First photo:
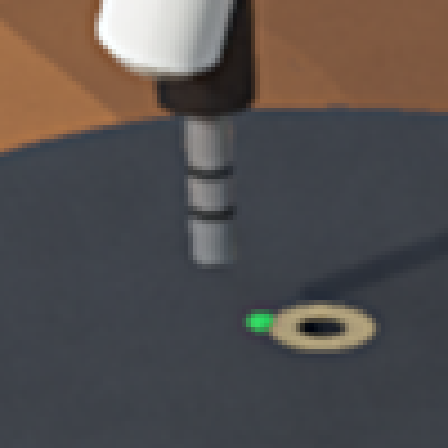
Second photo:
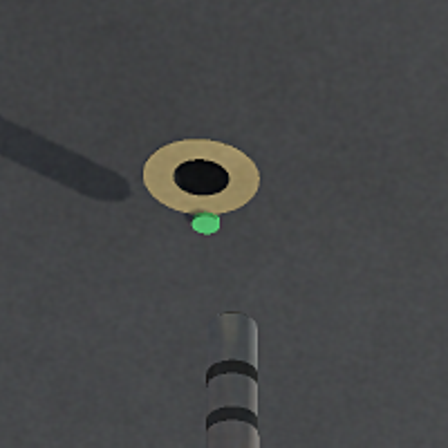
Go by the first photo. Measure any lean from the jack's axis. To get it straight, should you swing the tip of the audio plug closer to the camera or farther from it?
closer
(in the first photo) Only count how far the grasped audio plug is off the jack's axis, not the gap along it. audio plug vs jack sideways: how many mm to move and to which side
8.3 mm, right
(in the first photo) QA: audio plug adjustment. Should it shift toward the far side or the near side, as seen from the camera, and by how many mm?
Far side, 0.7 mm
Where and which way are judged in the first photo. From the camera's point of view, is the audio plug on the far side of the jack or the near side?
The near side
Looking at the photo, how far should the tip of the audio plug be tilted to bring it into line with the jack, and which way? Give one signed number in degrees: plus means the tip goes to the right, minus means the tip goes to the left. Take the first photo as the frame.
-2°
